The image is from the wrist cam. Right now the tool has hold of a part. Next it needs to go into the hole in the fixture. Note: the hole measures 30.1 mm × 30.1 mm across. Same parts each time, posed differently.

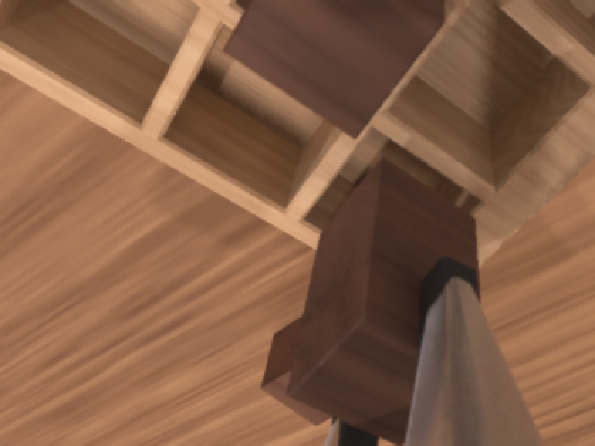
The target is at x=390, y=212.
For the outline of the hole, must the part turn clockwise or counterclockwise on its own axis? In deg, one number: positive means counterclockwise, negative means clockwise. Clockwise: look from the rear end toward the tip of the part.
0
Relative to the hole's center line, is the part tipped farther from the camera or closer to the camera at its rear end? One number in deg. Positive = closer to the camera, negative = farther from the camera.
0
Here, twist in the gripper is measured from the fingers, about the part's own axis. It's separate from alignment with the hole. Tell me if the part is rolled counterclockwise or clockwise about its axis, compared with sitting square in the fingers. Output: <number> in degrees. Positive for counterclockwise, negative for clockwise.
-6
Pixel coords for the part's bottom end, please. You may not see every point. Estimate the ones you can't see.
x=396, y=224

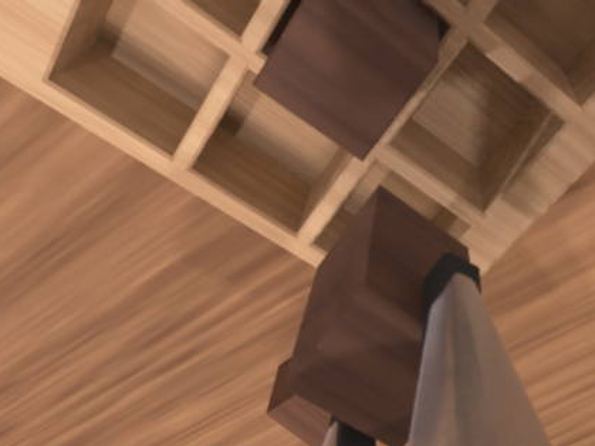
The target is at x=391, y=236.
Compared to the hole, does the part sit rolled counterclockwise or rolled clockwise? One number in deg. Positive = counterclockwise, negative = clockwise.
0
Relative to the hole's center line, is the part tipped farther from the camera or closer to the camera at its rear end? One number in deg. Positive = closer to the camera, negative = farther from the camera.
7
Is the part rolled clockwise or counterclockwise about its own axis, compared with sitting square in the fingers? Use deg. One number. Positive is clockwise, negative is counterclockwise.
5
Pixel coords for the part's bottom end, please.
x=392, y=256

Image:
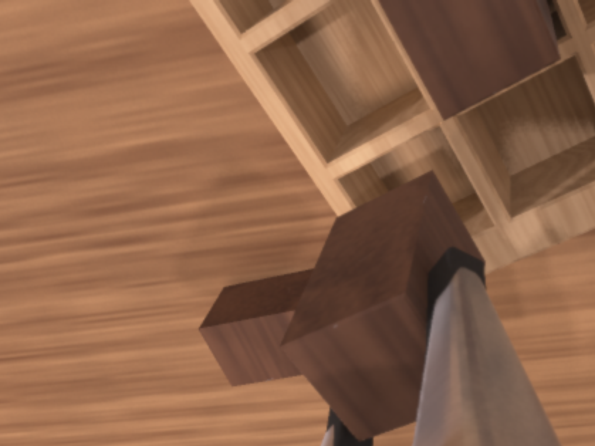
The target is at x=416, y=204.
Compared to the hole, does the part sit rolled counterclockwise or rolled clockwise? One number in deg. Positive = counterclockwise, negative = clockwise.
0
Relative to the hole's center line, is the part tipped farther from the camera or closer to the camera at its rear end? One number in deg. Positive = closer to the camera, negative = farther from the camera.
0
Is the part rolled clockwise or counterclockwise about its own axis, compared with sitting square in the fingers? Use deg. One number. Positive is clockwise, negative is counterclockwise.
28
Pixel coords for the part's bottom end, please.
x=411, y=238

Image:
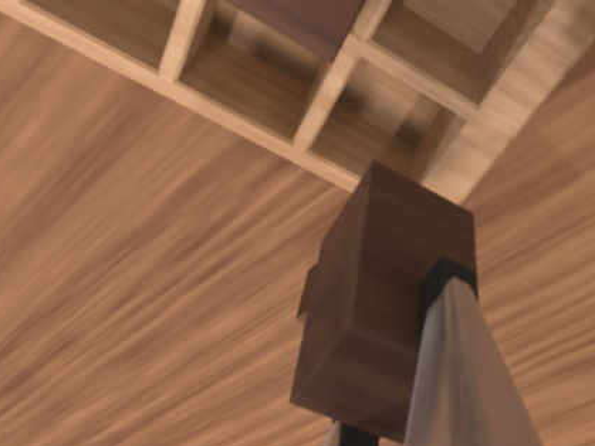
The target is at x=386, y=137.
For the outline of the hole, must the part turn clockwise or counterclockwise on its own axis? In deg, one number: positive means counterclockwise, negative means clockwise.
0
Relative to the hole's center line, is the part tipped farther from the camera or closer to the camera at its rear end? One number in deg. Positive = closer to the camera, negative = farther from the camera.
4
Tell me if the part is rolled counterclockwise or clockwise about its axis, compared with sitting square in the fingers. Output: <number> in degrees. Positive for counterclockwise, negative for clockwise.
0
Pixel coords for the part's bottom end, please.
x=396, y=226

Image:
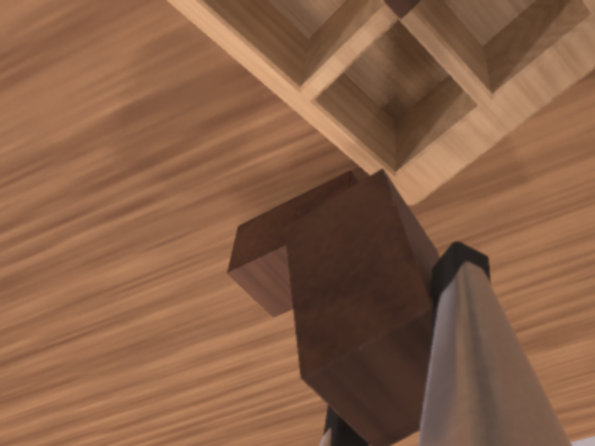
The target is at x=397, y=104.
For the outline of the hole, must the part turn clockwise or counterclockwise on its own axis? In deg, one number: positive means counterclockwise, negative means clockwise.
15
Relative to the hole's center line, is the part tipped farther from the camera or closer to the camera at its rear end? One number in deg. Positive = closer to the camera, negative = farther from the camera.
8
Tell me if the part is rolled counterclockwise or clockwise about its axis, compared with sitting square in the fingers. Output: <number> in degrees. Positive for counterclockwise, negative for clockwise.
-31
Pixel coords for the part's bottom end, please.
x=363, y=237

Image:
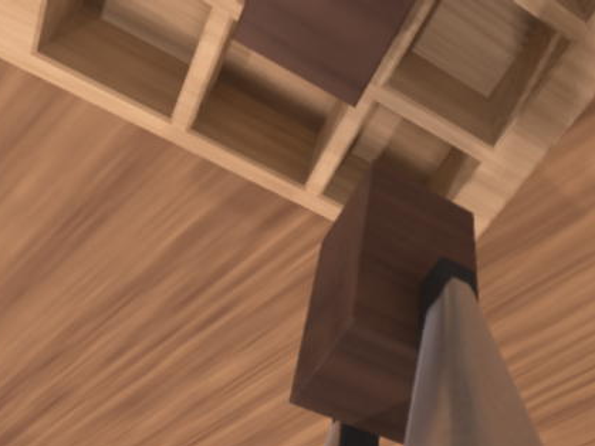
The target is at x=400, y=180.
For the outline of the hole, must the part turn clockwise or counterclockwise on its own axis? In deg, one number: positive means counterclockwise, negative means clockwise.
0
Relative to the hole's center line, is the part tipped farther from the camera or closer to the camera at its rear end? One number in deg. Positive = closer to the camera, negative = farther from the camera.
0
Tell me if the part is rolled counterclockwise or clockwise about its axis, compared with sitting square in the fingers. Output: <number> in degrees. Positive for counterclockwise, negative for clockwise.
0
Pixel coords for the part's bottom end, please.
x=396, y=226

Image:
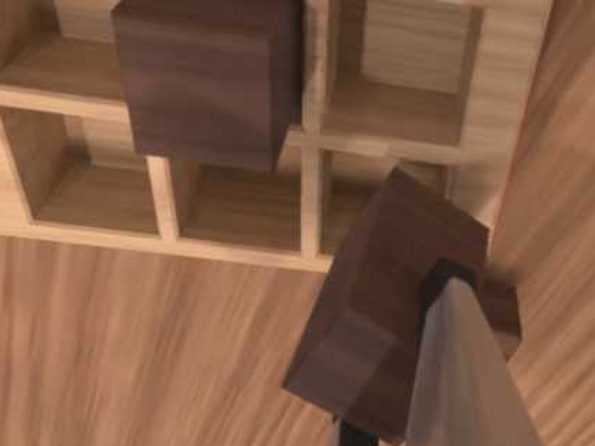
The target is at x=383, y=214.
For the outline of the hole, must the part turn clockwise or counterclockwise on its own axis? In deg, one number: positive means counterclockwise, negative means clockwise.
25
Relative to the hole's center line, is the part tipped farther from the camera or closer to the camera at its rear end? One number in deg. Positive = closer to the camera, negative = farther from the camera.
4
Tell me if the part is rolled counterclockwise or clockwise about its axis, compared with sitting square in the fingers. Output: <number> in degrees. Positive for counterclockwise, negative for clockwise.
-2
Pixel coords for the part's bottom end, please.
x=413, y=235

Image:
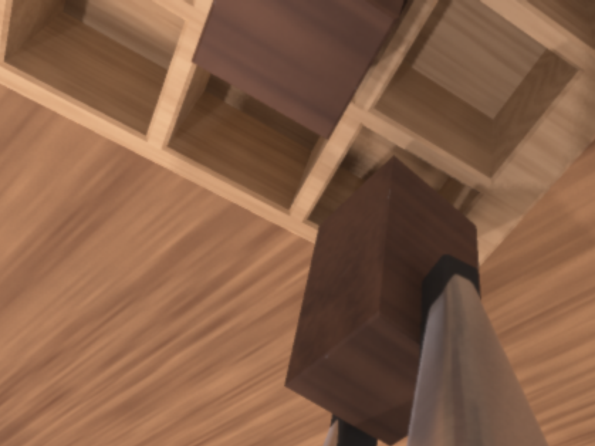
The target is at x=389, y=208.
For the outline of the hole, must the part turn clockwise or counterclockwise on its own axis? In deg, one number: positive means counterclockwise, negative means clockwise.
13
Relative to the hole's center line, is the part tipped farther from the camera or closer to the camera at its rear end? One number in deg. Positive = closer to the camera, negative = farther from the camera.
2
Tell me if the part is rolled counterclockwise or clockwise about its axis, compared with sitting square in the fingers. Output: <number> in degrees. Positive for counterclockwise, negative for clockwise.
-13
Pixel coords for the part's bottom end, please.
x=397, y=224
